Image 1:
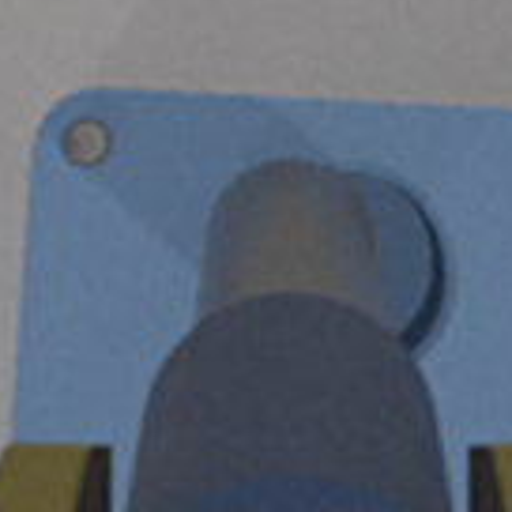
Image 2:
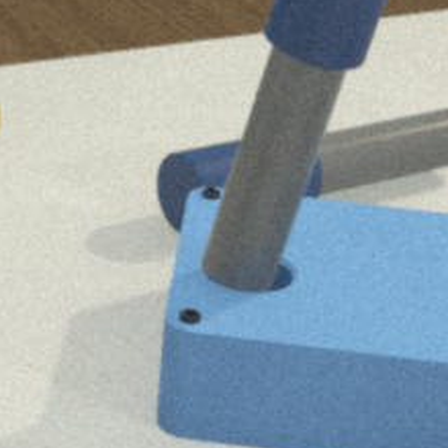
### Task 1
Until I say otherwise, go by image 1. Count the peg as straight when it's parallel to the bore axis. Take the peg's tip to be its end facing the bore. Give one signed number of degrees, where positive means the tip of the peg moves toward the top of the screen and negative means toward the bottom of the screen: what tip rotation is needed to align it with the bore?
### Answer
-12
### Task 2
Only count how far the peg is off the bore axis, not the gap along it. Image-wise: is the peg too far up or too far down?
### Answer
Too far up
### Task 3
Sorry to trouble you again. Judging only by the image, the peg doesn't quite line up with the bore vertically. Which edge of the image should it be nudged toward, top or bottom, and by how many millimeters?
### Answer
Bottom, 3.0 mm
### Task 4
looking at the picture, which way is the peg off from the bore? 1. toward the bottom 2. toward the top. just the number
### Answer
2
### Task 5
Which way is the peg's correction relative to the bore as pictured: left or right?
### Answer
Right
